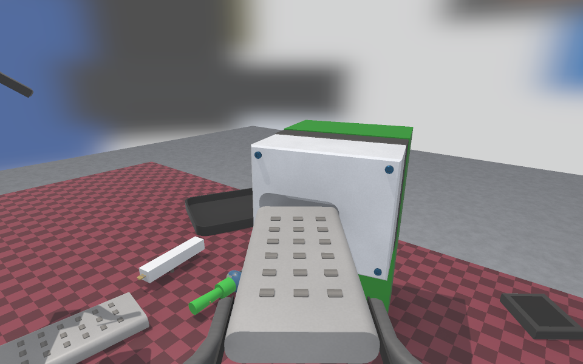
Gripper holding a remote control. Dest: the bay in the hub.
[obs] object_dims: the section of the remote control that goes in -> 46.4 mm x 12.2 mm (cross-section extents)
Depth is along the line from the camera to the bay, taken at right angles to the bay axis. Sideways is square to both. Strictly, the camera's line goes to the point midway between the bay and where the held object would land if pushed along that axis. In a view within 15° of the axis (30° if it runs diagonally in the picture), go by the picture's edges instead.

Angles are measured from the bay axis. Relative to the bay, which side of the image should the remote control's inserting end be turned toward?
Right
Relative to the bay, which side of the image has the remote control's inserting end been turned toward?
Left
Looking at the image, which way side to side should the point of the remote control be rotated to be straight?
Right
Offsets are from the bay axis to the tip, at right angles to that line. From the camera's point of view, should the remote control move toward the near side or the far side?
Toward the far side.
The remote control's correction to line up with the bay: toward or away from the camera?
Away
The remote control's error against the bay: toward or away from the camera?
Toward
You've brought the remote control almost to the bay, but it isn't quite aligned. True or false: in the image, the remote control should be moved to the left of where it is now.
True
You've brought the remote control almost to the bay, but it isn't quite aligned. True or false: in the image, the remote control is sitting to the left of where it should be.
False
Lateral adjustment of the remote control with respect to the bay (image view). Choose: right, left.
Left
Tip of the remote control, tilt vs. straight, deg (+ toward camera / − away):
-14°
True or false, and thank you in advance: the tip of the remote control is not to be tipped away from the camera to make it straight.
True
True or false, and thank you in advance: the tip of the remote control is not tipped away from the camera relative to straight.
False
